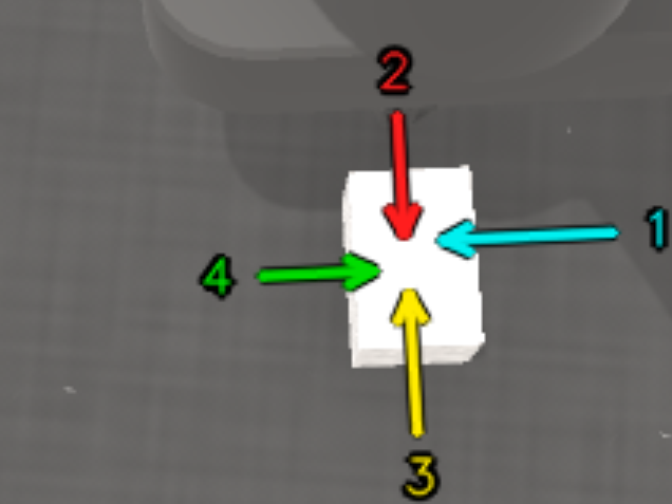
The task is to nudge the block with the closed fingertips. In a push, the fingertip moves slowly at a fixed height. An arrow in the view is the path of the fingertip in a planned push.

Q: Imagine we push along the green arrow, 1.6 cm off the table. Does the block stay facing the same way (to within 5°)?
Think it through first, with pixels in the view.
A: The push goes from [262, 276] to [373, 271].
In the view, it goes mostly right.
The center of mass is at [409, 269].
The push's line passes through the center of mass.
Pushing right, through the center of mass, slides it with almost no turn.
Answer: Yes
